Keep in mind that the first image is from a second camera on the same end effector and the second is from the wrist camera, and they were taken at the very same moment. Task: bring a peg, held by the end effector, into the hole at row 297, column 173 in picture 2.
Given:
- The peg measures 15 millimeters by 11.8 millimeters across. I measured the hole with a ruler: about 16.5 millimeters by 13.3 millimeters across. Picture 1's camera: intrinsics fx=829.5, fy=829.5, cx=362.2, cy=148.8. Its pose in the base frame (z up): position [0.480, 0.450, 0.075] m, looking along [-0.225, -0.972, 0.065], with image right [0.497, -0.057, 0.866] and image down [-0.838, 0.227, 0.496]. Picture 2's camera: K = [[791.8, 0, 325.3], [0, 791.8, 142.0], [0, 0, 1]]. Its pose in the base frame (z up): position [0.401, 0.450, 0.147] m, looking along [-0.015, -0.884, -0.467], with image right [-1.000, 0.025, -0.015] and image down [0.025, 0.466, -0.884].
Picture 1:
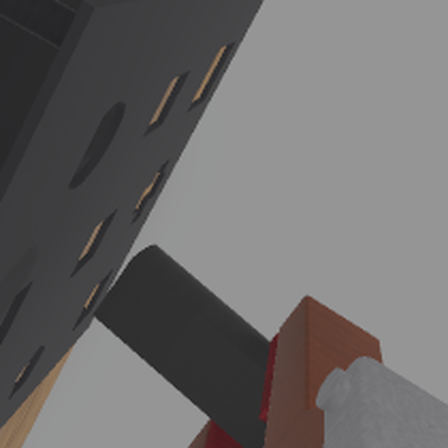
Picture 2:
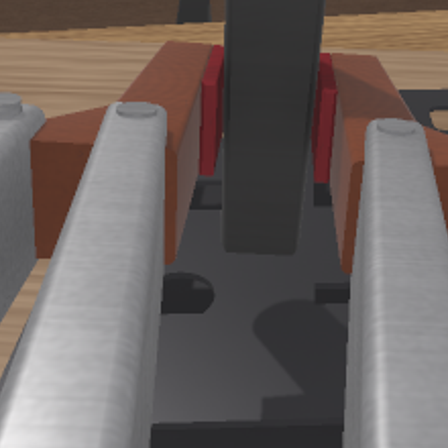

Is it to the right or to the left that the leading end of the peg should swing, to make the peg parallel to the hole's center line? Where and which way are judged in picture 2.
right
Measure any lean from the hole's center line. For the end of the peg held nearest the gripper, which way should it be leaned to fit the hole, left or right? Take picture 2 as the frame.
left
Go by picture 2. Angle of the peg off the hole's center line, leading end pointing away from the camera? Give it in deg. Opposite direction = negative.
13
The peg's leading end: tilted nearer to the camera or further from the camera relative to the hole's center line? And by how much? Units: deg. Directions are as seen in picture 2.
further, 13°
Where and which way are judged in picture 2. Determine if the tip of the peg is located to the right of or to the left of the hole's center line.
right
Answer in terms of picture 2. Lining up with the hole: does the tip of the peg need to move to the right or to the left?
left
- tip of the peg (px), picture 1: (125, 279)
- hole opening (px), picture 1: (97, 145)
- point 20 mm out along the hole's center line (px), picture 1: (207, 207)
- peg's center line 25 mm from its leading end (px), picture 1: (240, 378)
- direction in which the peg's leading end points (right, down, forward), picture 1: [-0.78, -0.62, 0.12]
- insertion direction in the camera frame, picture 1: [-0.87, -0.50, -0.07]
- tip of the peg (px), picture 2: (260, 237)
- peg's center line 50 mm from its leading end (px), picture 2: (274, 11)
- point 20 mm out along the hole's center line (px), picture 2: (162, 213)
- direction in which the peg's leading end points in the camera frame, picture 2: [-0.10, 0.76, 0.64]
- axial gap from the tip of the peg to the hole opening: 14.0 mm
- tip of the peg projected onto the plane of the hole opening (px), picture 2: (264, 295)
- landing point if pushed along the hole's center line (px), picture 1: (49, 238)
